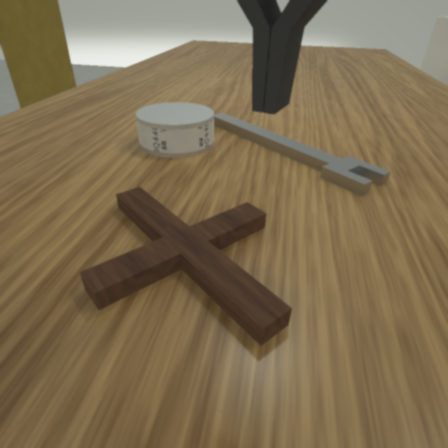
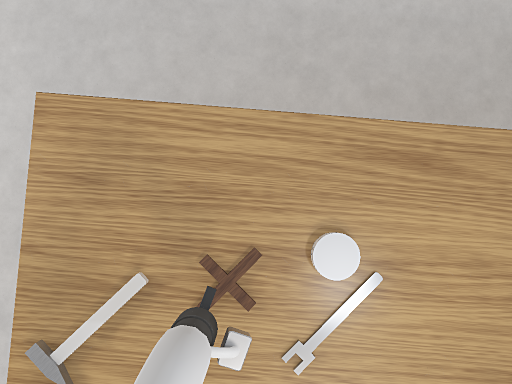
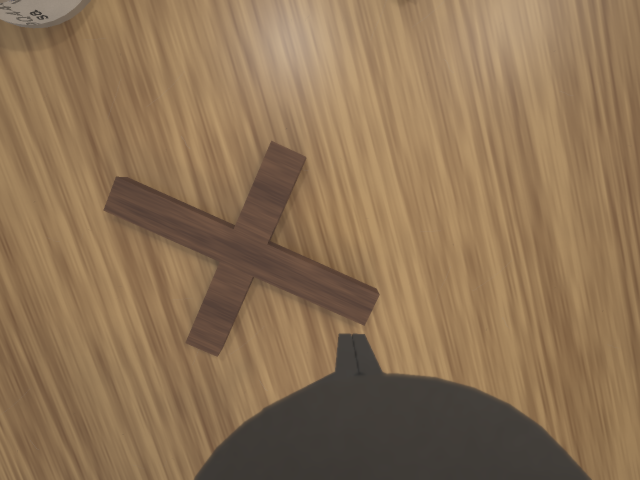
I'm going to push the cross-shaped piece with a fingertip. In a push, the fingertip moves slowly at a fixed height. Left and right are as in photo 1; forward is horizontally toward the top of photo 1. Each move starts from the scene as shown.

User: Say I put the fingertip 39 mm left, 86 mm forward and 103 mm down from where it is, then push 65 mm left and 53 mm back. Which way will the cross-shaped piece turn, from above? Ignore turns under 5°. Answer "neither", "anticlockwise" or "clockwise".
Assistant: anticlockwise

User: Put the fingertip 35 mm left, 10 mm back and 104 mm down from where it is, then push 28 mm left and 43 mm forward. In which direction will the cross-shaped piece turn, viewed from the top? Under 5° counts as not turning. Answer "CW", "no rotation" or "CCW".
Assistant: CW

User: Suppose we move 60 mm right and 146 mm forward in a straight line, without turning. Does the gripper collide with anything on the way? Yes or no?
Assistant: No
